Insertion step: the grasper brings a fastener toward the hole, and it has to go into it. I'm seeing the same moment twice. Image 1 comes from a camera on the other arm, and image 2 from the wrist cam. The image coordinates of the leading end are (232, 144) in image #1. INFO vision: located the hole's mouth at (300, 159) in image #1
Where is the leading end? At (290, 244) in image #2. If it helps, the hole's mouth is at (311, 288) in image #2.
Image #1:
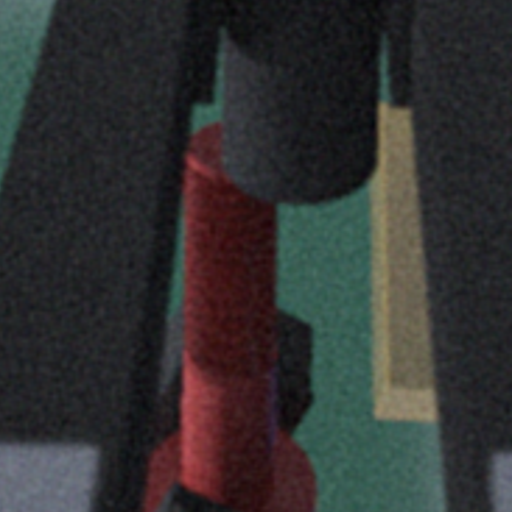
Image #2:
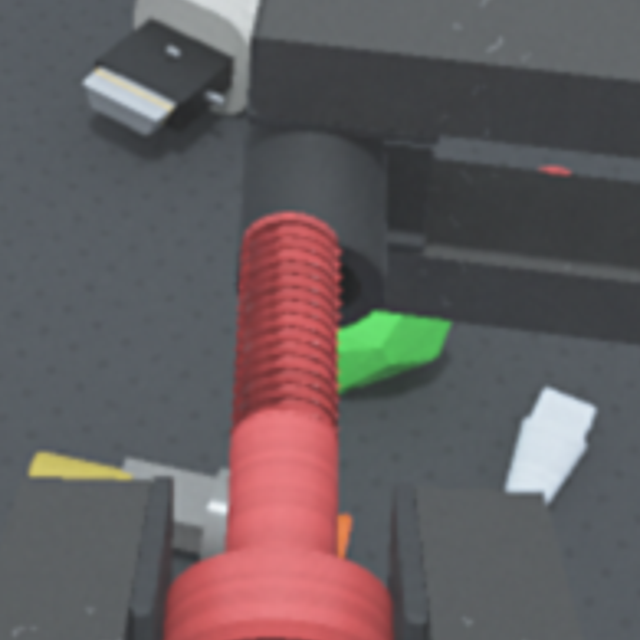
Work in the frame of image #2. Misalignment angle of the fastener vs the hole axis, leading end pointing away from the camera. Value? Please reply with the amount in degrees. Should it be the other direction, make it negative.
0.0
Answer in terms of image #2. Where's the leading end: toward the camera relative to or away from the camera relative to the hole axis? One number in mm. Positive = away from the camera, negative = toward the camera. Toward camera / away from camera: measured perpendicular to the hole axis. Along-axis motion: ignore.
-7.1
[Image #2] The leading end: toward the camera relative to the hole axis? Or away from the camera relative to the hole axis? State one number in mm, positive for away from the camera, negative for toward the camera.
-7.1
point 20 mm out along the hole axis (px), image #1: (297, 334)
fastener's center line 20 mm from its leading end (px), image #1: (230, 317)
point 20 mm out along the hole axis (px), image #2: (308, 451)
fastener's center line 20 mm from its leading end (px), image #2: (285, 408)
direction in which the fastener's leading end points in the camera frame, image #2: [0.02, -0.69, 0.73]
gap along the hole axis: 0.2 mm
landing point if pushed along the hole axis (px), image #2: (290, 242)
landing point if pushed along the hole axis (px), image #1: (232, 143)
